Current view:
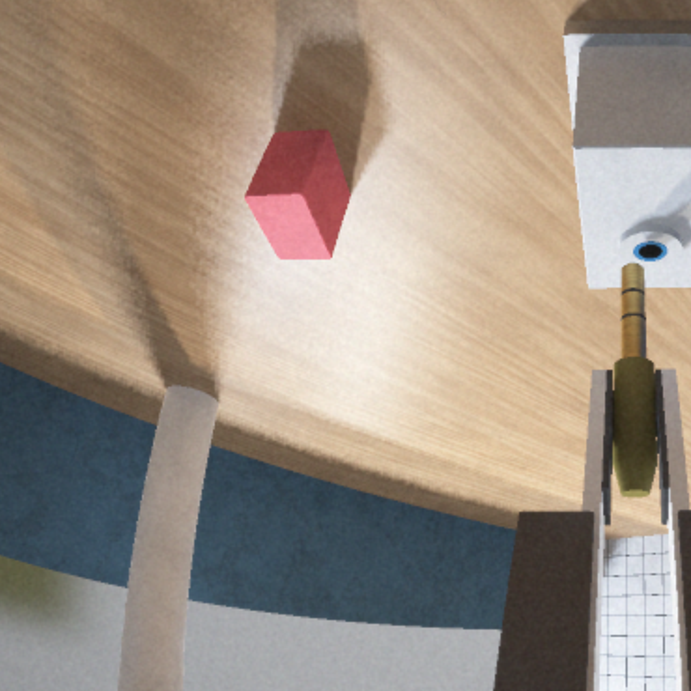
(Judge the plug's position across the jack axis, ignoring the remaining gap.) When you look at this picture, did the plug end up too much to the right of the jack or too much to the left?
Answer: left
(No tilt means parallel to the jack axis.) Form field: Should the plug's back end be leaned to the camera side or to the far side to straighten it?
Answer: The back end should be leaned 3° to the far side.
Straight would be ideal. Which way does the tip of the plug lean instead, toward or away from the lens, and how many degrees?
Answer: Away from the lens, 3°
